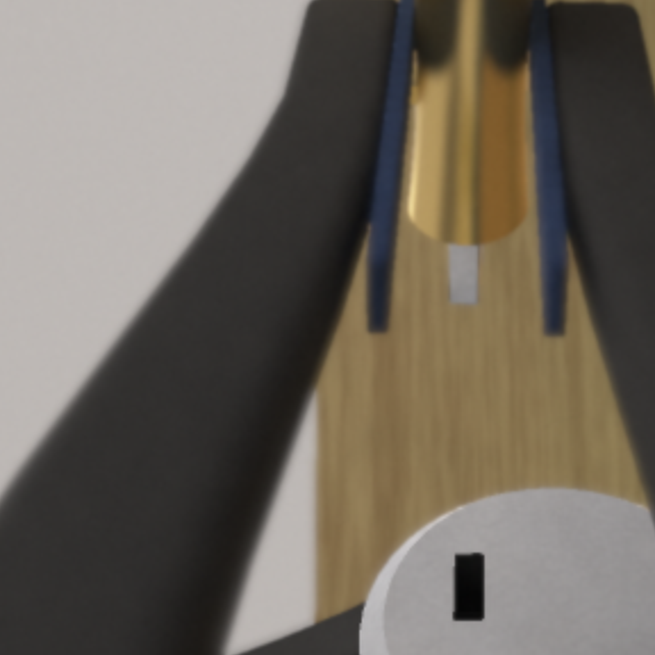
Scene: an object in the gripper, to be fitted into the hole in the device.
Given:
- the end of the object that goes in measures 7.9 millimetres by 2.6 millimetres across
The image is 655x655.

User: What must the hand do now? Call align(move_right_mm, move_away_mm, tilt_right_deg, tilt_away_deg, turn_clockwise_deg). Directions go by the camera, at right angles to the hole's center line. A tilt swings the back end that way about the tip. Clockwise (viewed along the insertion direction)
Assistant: align(-0.5, -7.9, -2, -3, -3)

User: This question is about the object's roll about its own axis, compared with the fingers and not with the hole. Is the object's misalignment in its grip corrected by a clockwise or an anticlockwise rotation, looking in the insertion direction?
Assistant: Anticlockwise

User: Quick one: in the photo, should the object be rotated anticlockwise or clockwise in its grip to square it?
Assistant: It should be rotated anticlockwise in its grip.

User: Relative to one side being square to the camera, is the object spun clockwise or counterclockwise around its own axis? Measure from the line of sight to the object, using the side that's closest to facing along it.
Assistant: clockwise

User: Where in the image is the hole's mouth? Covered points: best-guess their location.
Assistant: (468, 586)

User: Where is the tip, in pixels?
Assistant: (466, 279)

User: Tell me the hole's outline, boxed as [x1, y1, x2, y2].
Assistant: [452, 553, 484, 621]

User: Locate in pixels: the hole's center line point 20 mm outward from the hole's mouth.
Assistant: (464, 417)

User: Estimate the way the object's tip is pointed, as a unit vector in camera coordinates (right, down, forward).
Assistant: [-0.03, 0.91, 0.42]

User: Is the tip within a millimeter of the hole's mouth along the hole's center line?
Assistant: no

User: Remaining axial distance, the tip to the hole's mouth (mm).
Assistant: 28.8 mm

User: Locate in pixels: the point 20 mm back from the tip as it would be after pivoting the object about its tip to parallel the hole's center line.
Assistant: (461, 80)

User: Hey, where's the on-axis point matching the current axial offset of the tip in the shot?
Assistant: (462, 336)

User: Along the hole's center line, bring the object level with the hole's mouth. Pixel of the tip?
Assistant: (472, 523)

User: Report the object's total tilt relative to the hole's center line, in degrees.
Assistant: 4 deg
